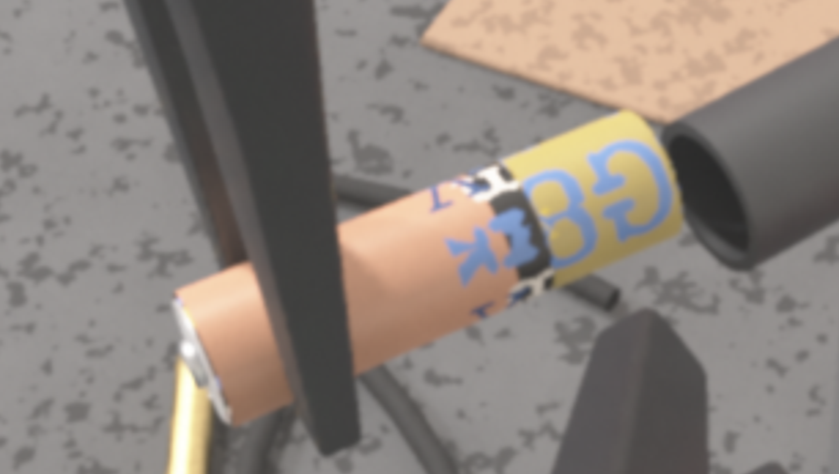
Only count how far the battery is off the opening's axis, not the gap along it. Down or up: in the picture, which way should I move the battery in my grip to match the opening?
down
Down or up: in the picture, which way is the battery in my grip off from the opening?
up
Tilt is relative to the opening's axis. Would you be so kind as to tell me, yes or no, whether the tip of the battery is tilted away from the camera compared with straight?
No
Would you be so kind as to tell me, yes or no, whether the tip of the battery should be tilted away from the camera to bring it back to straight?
Yes
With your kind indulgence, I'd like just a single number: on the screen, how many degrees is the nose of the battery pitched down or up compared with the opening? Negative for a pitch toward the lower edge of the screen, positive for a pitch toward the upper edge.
-5°
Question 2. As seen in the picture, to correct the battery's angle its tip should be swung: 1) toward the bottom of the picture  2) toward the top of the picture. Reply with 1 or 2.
2
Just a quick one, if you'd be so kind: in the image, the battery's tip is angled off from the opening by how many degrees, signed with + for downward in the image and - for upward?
+5°
